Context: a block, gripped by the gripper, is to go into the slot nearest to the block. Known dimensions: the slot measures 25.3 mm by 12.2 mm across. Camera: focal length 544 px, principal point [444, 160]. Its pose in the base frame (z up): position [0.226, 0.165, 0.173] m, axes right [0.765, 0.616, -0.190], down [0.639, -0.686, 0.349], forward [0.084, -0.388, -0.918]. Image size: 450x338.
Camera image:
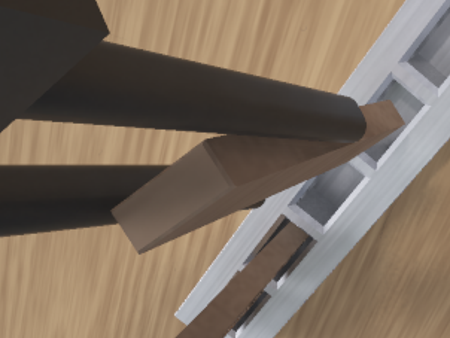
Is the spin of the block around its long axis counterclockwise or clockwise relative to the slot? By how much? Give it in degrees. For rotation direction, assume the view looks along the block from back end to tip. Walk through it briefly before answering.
Across its tip, its midline runs from [362, 120] to [375, 141]
Matched to the slot, that would run from [360, 122] to [378, 139]
So it's rolled about 16° clockwise
Final answer: clockwise, 16°

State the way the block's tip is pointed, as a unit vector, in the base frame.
[0.15, -0.10, -0.98]

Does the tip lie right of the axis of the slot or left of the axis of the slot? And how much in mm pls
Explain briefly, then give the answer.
Tip at [369, 131], slot at [383, 123]
Gap along the axis ≈ 11.8 mm
Pushed straight in, it lands at [381, 119]
Its miss has a component of 1.6 px left
Scale that way ≈ 3.16 px/mm
Offset = 1.6 / 3.16 = 0.5 mm
Final answer: left, 0.5 mm

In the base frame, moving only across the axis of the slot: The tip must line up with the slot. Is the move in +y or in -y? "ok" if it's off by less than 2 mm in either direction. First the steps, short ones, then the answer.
Move right ≈ 0.5 mm, along [0.78, 0.63, 0.00]
Move down in the image ≈ 1.2 mm, along [0.63, -0.78, 0.00]
y: 0.5 × 0.63 + 1.2 × -0.78 = -0.6 mm
Final answer: ok

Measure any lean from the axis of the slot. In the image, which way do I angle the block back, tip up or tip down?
Tip up

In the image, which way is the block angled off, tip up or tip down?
Tip down

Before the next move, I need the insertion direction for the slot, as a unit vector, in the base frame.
[0.00, 0.00, -1.00]

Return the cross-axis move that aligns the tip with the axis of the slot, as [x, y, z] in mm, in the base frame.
[1.2, -0.6, 0.0]

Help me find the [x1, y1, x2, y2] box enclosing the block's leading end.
[336, 101, 403, 159]

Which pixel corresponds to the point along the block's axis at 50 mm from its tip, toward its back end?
[275, 163]

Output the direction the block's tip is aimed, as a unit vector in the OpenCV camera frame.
[0.24, -0.18, 0.95]

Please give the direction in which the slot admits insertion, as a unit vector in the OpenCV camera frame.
[0.19, -0.35, 0.92]

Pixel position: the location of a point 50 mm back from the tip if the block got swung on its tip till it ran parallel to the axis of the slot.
[290, 205]
